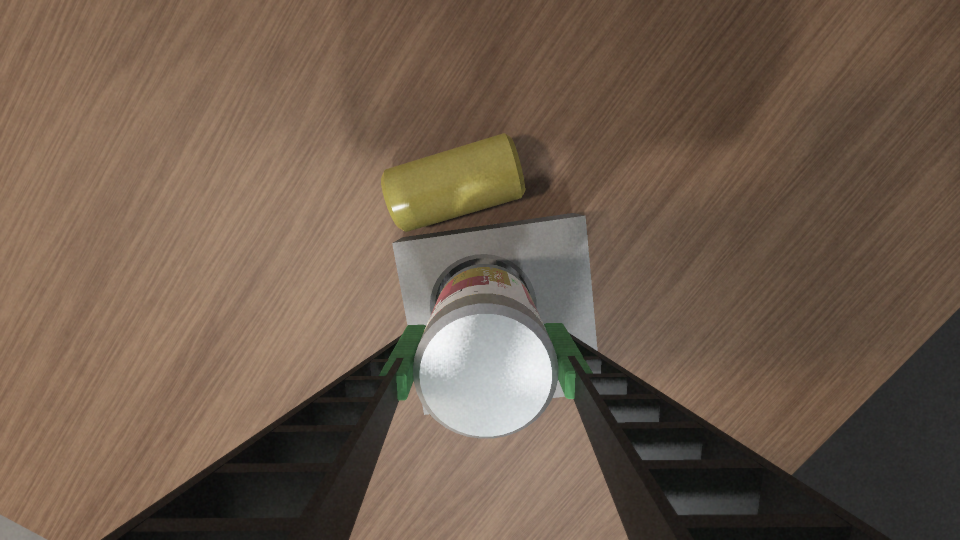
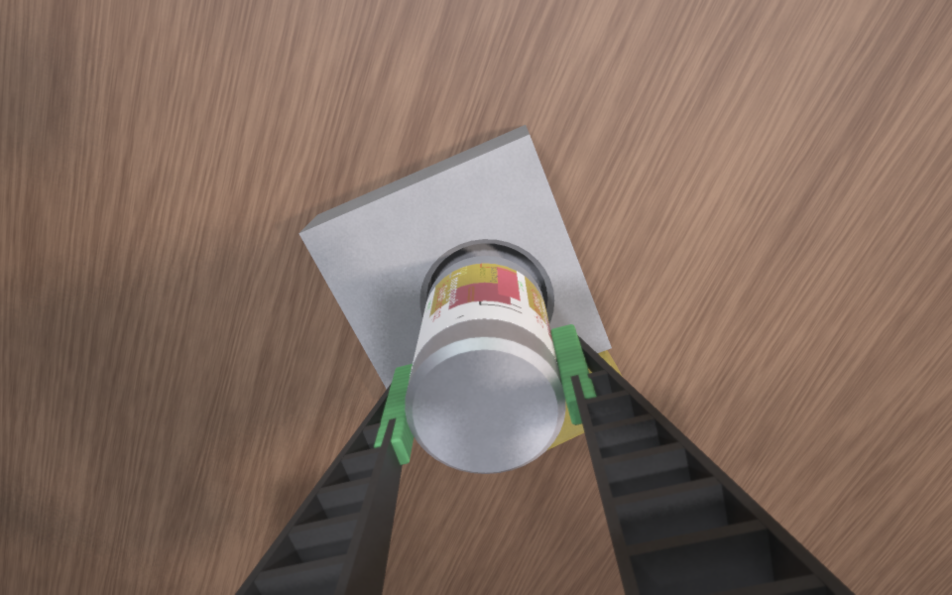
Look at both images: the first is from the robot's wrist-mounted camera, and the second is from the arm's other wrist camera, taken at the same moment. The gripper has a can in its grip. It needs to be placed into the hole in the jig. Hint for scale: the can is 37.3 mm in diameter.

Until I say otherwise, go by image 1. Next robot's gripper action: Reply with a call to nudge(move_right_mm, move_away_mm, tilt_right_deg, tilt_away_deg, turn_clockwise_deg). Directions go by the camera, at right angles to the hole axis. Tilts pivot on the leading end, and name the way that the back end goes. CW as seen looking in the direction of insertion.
nudge(-0.6, 0.2, 0, 0, 0)
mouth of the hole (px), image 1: (483, 306)
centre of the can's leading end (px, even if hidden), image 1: (484, 308)
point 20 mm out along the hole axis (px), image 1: (483, 322)
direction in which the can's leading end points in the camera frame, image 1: [0.01, -0.19, 0.98]
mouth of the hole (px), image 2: (486, 303)
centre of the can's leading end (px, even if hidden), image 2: (485, 309)
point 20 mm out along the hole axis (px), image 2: (486, 331)
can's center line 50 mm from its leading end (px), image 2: (485, 394)
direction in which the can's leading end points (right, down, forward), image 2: [0.02, -0.39, 0.92]
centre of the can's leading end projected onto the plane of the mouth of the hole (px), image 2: (485, 304)
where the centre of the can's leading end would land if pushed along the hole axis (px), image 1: (484, 306)
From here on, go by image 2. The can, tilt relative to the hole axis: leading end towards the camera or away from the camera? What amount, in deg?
0°
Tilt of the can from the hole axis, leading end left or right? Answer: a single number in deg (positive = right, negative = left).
0
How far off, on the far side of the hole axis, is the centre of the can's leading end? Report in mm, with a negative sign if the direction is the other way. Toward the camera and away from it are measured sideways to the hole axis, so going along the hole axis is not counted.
0
